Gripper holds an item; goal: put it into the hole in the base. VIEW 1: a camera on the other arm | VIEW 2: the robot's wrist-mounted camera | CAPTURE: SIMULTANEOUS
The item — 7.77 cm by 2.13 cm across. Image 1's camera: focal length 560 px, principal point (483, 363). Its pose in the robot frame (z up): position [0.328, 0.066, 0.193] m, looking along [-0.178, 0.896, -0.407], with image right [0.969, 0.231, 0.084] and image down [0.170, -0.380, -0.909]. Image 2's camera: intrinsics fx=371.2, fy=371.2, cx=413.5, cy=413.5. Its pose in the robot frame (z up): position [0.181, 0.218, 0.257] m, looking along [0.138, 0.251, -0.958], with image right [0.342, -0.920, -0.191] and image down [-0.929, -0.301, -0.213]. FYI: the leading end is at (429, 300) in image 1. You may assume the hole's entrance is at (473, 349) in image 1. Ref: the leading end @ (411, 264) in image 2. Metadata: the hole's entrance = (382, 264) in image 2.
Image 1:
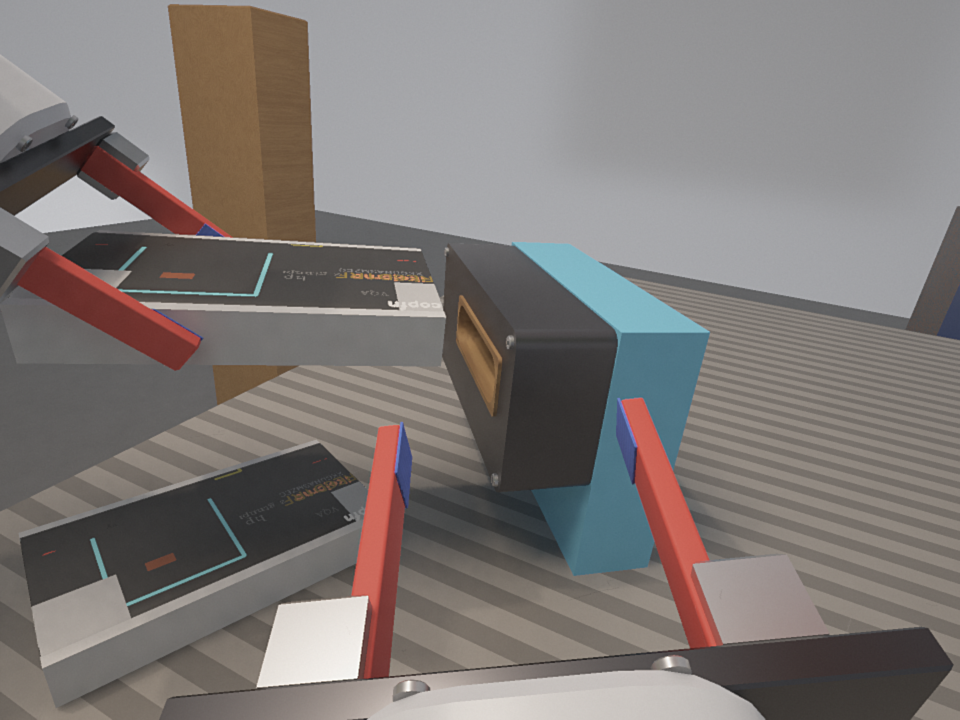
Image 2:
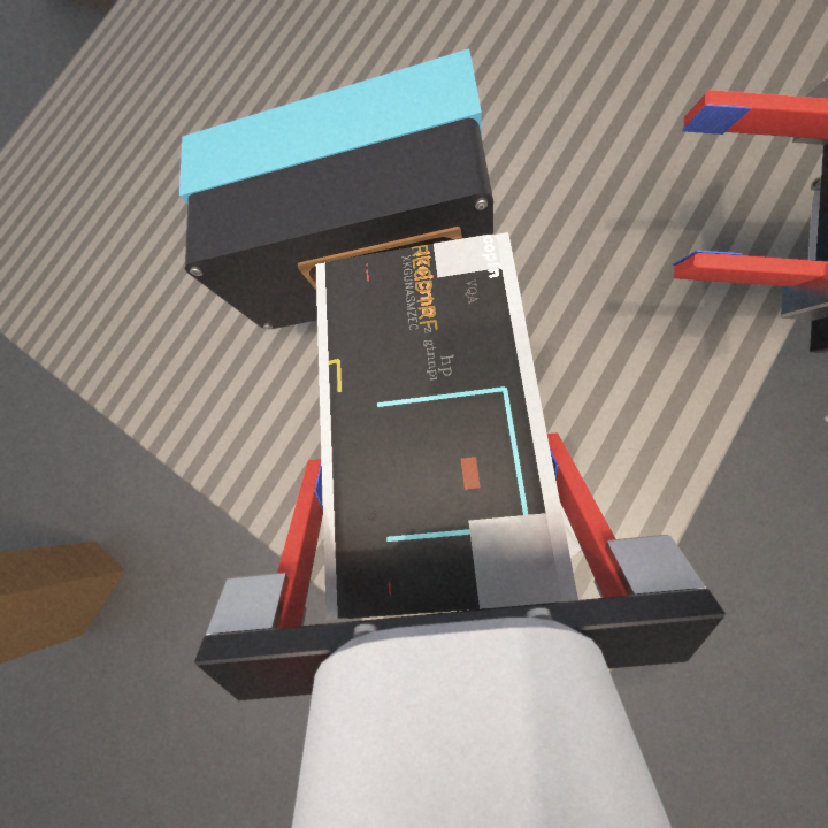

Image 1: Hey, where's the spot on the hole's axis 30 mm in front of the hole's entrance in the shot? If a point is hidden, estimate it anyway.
(410, 350)
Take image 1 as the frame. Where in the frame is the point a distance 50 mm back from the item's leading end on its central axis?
(301, 295)
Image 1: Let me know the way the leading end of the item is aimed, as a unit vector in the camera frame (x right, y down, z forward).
[0.97, 0.01, 0.25]
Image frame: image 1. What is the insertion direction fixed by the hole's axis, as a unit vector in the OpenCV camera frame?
[0.97, -0.02, 0.24]
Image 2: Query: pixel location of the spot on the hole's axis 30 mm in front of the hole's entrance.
(388, 316)
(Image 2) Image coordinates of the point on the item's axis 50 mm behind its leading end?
(423, 376)
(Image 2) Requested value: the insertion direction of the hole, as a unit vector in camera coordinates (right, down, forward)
[-0.11, -0.97, 0.24]
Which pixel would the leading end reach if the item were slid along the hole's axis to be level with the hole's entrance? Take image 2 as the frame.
(405, 213)
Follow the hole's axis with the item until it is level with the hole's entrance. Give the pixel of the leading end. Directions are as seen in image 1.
(488, 300)
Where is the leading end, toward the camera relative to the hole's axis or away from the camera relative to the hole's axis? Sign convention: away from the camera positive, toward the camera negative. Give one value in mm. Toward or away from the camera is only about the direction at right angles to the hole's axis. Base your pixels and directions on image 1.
-28.4
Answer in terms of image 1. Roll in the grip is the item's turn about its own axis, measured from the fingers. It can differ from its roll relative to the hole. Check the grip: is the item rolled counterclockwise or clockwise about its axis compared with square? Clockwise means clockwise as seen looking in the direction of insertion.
counterclockwise
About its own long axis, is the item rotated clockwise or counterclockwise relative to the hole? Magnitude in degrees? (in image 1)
clockwise, 4°
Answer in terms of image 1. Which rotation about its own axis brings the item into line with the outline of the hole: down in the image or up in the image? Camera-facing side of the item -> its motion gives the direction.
up
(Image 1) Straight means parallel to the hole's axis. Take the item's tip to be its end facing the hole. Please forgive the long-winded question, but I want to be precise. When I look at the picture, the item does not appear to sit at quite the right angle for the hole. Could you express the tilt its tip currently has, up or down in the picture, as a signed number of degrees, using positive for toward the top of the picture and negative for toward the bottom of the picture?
-2°
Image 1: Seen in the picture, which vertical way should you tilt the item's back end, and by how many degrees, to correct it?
Down, 2°
